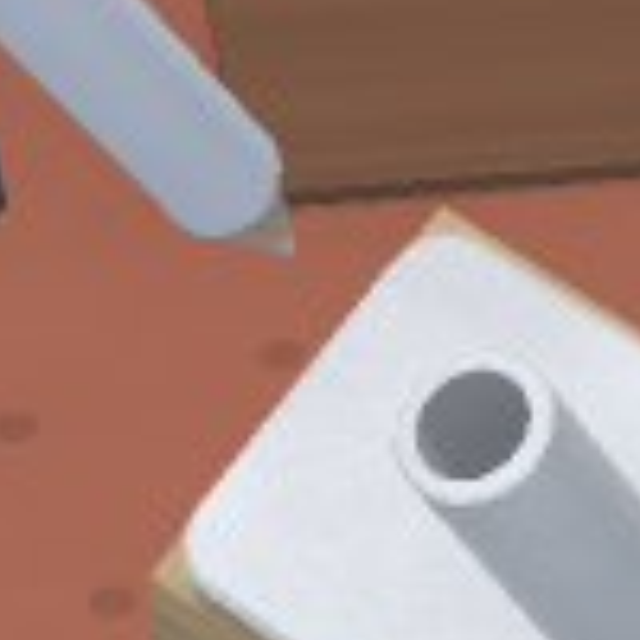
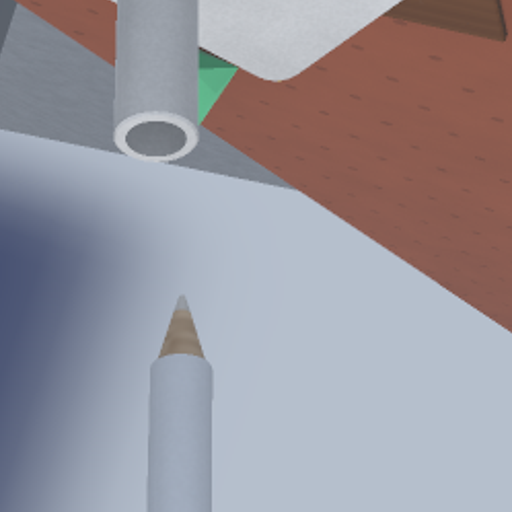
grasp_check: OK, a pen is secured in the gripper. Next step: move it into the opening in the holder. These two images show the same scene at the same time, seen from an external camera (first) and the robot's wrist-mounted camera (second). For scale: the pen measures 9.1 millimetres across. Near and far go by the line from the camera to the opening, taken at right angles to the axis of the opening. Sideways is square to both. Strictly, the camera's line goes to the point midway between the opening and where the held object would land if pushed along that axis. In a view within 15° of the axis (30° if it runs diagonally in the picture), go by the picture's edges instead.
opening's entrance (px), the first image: (472, 424)
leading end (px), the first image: (289, 249)
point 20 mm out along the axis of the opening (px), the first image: (374, 310)
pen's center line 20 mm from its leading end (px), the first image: (182, 136)
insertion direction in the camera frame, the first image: [0.38, 0.39, 0.84]
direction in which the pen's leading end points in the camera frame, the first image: [0.37, 0.34, 0.86]
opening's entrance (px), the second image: (156, 139)
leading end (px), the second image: (182, 296)
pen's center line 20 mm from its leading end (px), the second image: (180, 413)
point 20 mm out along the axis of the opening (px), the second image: (154, 249)
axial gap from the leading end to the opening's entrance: 27 mm
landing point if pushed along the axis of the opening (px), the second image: (182, 147)
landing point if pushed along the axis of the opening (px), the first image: (423, 405)
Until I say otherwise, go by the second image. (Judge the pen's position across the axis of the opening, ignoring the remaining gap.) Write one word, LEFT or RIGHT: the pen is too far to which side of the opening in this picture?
RIGHT
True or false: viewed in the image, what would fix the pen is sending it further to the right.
False
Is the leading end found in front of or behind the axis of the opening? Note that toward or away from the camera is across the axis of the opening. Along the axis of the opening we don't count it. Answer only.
behind
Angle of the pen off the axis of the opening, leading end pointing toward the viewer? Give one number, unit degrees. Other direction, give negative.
-3
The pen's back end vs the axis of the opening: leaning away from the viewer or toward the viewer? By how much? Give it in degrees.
3° toward
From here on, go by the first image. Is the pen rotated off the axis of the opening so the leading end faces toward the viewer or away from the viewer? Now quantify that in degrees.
3° away
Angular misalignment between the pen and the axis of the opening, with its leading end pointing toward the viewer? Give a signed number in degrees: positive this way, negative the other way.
-3
